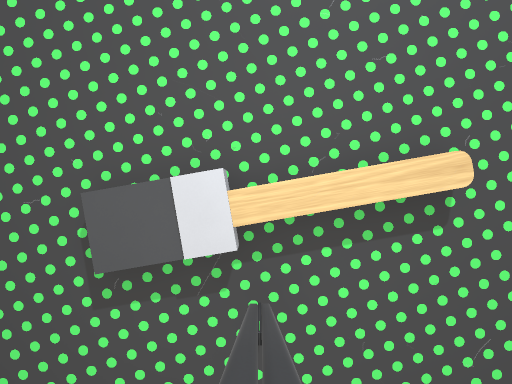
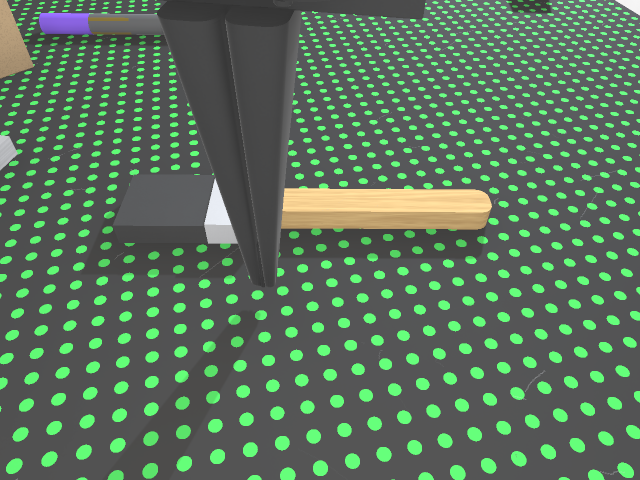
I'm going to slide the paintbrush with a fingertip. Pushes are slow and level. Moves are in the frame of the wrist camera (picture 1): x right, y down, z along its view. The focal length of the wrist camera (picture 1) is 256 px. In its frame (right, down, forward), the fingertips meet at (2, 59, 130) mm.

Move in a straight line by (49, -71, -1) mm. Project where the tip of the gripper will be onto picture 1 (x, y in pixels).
(357, 168)

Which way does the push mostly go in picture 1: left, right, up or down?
up

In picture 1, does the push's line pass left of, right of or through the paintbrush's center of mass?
Right of it

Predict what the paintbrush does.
It slides, and turns counterclockwise by about 10° (seen from above).
